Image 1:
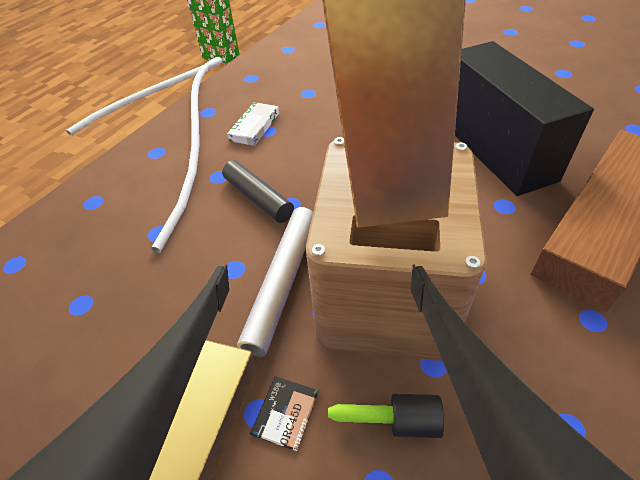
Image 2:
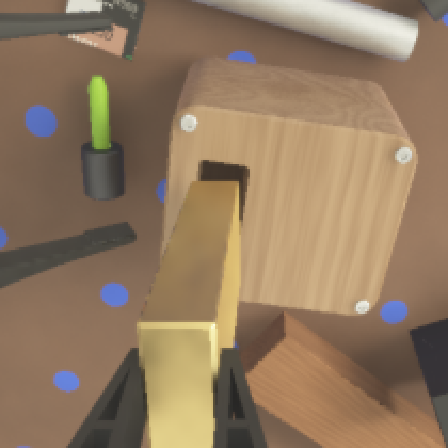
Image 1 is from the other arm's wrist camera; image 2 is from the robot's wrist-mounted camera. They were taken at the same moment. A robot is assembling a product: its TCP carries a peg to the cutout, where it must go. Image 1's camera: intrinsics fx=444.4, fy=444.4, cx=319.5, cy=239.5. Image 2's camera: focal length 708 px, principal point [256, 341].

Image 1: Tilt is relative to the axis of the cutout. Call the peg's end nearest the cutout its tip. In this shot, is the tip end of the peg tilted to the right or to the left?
It's tilted to the right.

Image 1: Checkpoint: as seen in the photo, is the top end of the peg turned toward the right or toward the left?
left

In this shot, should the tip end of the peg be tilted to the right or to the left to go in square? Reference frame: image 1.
It should be tilted to the left.

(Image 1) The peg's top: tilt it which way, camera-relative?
Away from the camera.

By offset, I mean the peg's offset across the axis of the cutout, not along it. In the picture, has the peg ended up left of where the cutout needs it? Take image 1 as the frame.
No

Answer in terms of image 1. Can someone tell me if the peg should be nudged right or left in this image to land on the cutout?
It should be nudged left.

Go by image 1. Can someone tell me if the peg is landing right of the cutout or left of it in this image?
It's landing right of it.

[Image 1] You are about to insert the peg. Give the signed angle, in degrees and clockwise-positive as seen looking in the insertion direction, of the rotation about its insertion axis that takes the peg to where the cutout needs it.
+9°

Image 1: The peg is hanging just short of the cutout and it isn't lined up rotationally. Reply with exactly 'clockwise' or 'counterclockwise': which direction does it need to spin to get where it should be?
clockwise
